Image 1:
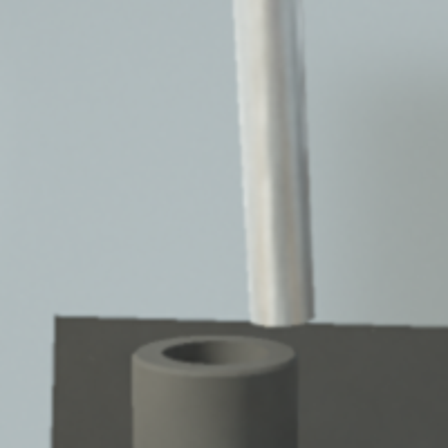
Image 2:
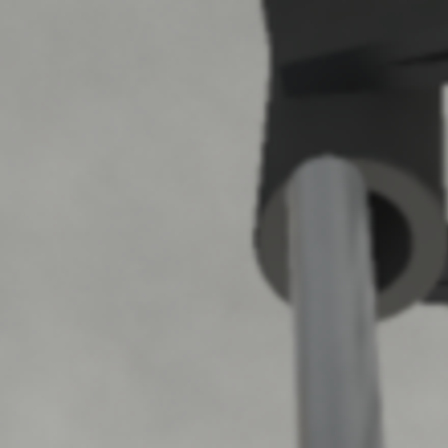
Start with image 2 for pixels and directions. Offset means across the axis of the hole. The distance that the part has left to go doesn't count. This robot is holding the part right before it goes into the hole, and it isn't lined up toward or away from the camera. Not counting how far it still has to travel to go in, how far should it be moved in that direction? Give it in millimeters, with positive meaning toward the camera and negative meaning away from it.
-6.2 mm
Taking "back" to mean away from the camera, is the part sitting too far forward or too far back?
too far forward
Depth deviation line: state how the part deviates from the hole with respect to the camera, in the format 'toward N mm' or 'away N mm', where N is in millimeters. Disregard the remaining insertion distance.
toward 6.2 mm
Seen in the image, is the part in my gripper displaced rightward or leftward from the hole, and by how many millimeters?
Leftward, 2.1 mm
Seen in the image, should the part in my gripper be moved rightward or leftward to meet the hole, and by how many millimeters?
Rightward, 2.1 mm
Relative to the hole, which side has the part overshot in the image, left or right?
Left
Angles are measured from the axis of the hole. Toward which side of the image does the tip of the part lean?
Left
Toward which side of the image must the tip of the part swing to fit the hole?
Right
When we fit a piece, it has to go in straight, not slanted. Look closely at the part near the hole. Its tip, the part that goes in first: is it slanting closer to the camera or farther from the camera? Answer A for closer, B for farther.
A
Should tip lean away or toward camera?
away
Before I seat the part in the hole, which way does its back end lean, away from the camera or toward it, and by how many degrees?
Away from the camera, by 3 degrees.
